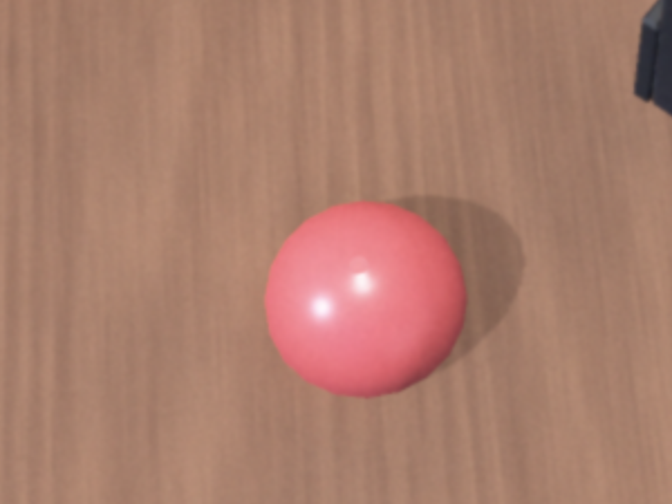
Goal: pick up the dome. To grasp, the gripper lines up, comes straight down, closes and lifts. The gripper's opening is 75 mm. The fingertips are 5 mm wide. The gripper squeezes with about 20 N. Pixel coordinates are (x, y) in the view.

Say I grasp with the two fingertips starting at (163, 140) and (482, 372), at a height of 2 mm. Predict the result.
It's held firmly, and lifts cleanly.
